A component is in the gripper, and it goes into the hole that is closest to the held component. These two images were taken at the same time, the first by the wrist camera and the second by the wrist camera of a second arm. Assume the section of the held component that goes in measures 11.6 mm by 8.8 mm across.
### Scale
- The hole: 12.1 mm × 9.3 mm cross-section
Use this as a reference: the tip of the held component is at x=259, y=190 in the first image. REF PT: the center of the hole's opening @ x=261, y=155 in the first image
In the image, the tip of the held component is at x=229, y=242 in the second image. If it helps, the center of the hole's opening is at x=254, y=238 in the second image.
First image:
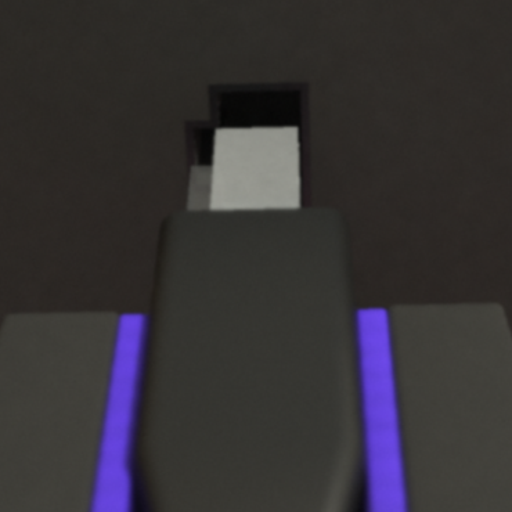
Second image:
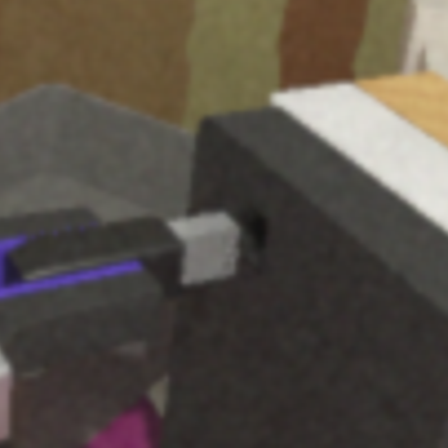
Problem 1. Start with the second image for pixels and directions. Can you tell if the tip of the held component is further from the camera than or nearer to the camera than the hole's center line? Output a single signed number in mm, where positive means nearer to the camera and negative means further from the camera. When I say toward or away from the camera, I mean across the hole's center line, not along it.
0

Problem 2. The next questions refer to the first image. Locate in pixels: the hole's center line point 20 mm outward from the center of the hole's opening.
x=258, y=276

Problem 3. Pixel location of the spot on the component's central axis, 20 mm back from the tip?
x=256, y=321

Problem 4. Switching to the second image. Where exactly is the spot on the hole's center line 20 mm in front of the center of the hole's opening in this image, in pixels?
x=173, y=254

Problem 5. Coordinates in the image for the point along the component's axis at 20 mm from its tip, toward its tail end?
x=146, y=259

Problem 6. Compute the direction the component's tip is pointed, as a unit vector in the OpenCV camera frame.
[0.86, -0.17, 0.47]

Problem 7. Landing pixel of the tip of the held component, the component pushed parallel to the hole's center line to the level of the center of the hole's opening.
x=254, y=238

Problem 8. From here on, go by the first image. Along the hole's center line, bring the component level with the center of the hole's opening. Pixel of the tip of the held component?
x=260, y=155
